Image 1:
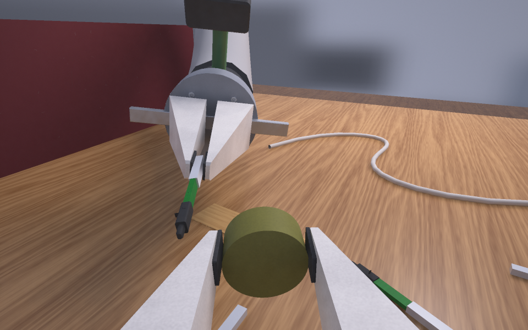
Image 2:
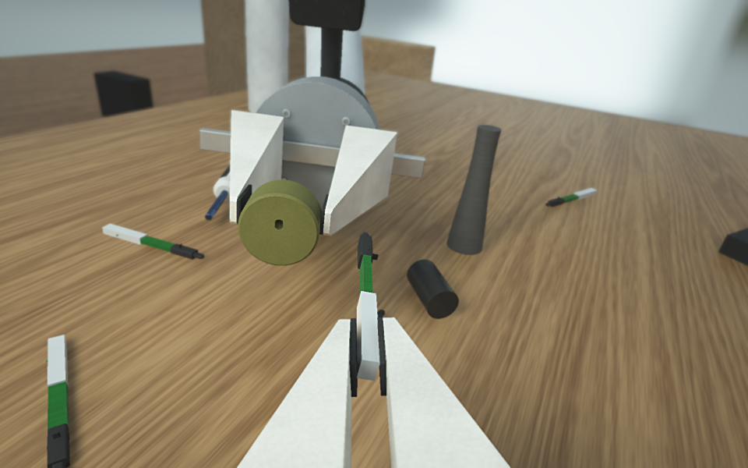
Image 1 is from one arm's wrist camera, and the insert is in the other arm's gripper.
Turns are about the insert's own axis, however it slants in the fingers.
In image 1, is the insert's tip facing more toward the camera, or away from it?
toward

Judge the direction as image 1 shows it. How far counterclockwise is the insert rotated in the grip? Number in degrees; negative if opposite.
14

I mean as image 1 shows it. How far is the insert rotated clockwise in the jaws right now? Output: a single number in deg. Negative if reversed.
-14

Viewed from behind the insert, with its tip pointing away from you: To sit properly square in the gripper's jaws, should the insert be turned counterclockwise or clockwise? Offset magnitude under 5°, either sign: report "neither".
counterclockwise

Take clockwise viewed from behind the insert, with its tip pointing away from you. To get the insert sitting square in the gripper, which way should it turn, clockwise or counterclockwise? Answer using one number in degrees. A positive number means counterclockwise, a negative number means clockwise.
14
